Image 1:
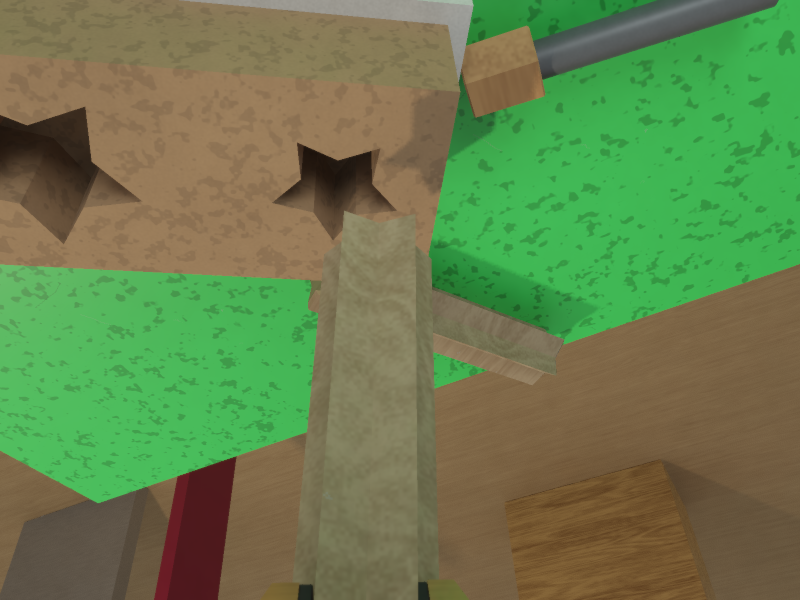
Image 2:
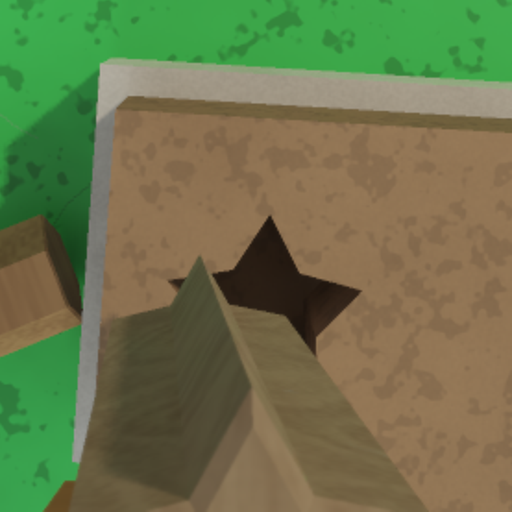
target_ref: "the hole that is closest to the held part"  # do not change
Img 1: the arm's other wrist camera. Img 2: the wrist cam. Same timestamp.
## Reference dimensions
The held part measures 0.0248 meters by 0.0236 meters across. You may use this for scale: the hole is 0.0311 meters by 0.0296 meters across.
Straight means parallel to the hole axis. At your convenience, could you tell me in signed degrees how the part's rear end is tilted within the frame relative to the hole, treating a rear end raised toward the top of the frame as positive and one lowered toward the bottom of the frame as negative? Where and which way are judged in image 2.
+6°
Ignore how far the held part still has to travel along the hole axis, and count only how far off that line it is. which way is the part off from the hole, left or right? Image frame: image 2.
left
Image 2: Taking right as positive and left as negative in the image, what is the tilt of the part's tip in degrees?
-3°
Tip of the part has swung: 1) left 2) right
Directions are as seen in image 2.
1
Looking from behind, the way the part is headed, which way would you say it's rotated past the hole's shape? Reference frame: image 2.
Counterclockwise.
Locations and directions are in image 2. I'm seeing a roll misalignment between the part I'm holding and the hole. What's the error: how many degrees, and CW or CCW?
4° CCW
